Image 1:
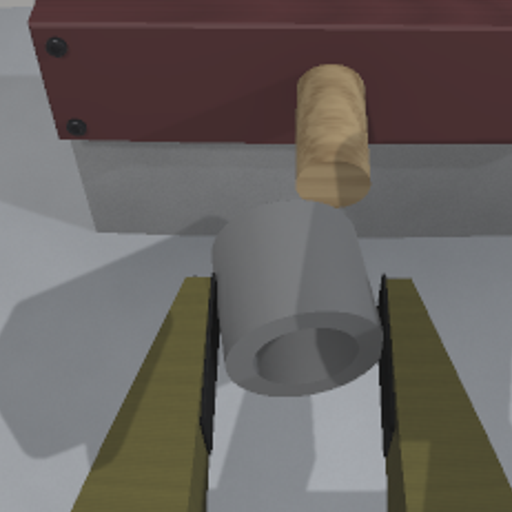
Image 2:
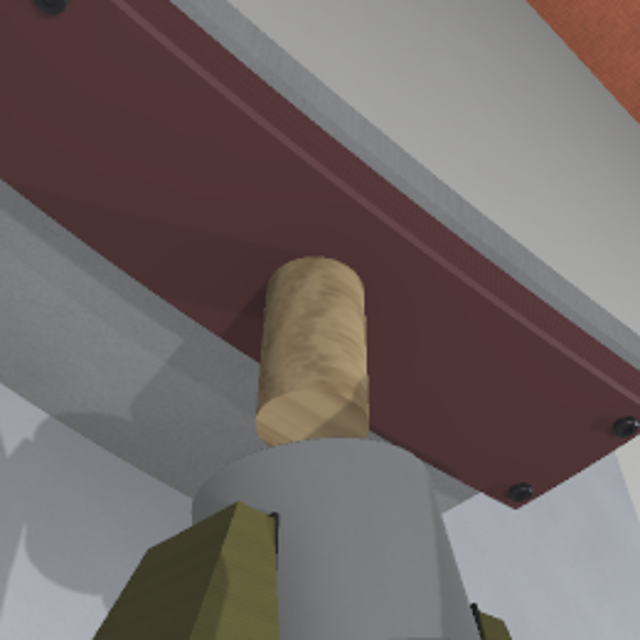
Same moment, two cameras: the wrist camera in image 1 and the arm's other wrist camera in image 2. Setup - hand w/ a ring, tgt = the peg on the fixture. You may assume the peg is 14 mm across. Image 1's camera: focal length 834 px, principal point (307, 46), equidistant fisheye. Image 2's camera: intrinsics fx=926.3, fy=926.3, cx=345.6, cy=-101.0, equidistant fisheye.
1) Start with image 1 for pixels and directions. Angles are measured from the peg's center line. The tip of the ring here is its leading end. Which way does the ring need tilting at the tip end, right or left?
Right
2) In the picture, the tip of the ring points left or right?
left
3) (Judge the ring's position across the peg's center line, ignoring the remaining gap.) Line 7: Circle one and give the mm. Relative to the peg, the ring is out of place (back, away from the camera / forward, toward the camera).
Forward, toward the camera, 9.8 mm
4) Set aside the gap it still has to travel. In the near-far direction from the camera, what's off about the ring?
It's too near the camera.
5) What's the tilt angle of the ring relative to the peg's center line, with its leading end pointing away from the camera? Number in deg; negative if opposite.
4
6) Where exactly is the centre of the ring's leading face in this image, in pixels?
(284, 247)
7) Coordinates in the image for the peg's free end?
(333, 185)
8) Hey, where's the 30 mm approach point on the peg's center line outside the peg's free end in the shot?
(336, 325)
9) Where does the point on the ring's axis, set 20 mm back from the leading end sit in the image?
(304, 351)
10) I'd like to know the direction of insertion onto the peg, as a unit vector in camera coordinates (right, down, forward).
[0.00, -0.66, 0.75]
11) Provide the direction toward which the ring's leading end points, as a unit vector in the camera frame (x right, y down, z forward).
[-0.17, -0.60, 0.78]
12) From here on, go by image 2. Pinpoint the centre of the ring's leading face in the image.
(311, 502)
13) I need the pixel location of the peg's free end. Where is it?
(312, 426)
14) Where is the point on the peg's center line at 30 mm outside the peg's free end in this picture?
(308, 634)
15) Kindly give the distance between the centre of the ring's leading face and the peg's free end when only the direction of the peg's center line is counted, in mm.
21.0 mm
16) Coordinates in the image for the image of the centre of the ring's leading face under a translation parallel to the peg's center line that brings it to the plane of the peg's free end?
(314, 357)
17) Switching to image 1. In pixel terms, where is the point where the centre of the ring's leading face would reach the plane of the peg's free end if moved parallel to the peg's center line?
(286, 150)
